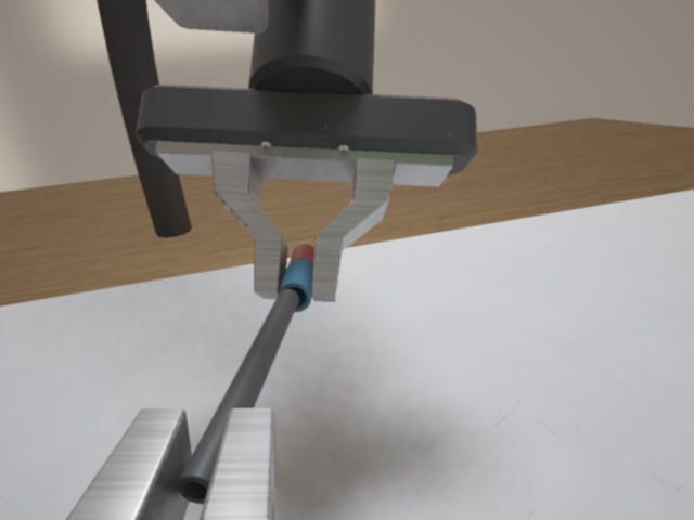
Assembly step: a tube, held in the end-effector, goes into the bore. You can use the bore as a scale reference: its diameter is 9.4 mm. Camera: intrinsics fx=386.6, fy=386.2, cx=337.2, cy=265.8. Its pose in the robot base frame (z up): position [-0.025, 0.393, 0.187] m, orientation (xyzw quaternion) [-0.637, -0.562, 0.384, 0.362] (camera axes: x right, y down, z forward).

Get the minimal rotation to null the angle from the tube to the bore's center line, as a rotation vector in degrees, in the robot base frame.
[0, 0, 5]

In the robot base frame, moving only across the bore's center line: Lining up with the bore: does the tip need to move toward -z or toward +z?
-z

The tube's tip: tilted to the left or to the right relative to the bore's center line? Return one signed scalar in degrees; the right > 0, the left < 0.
5

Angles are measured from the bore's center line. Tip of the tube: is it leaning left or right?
Right.

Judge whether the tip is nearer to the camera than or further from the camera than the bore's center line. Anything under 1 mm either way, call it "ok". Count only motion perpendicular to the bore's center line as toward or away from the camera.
ok

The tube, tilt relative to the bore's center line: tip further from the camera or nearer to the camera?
Nearer

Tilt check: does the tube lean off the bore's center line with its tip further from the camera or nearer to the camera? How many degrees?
2° nearer

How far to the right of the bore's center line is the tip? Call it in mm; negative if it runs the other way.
-2.2

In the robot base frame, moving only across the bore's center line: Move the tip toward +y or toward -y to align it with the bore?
+y

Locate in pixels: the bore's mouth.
[294, 297]

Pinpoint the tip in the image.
[288, 298]

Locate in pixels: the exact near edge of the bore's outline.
[297, 288]

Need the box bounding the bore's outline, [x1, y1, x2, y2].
[283, 287, 305, 307]

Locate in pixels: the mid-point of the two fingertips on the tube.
[212, 447]

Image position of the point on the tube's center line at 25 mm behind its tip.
[271, 333]

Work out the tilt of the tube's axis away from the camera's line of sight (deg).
32

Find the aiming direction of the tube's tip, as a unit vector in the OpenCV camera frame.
[0.12, -0.41, 0.91]

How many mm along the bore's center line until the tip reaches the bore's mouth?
2.4 mm

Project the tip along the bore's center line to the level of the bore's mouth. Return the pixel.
[289, 296]

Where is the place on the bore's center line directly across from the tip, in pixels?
[293, 300]
